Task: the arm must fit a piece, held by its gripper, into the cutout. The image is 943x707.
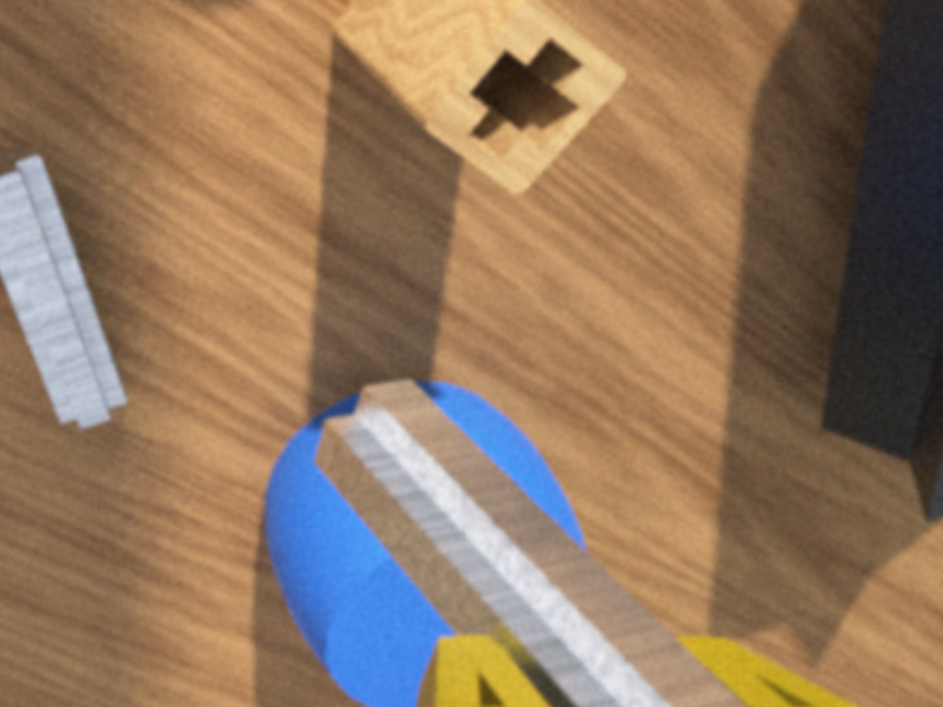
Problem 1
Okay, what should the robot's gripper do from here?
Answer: Tilt the piece's rear end 16° to the left and 3° toward the top of the picture, pivoting on its tip. Roll it 29° clockwise, as seen from its rear end. Shift the piece 21.2 mm to the right and 21.6 mm toward the top of the picture. Then slide it straight in.
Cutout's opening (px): [524, 100]
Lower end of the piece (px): [367, 428]
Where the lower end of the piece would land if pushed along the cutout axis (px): [297, 289]
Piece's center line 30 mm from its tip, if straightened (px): [479, 648]
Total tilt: 16°
